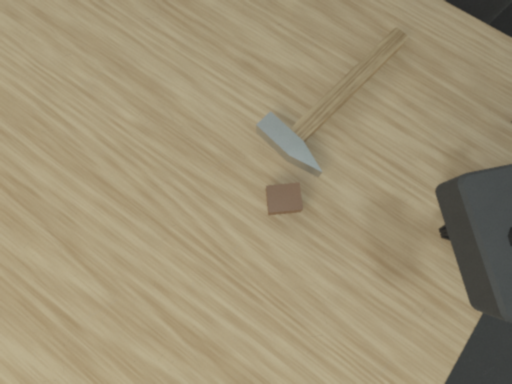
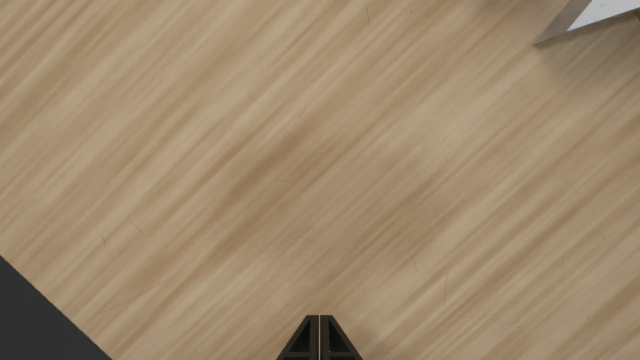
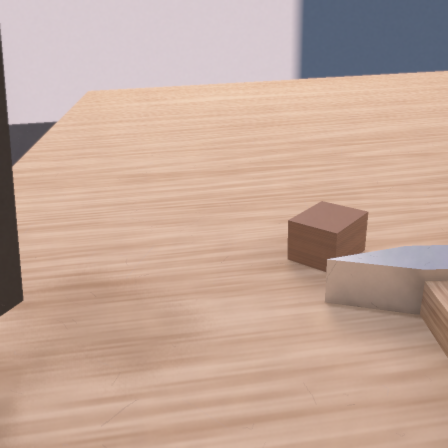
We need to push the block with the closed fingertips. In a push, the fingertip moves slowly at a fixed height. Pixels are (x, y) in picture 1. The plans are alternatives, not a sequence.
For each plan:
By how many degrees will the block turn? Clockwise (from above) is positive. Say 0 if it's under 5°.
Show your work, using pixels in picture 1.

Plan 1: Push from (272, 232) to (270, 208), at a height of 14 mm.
Center of mass: (283, 199)
Looking along the push, its line passes 14 mm left of the center of mass.
Pushing on the left turns it clockwise.
Answer: 21

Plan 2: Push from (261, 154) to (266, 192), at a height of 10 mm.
Center of mass: (283, 199)
Looking along the push, its line passes 17 mm right of the center of mass.
Pushing on the right turns it counterclockwise.
Answer: -21

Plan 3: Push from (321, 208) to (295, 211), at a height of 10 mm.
Center of mass: (283, 199)
Looking along the push, its line passes 13 mm left of the center of mass.
Pushing on the left turns it clockwise.
Answer: 12
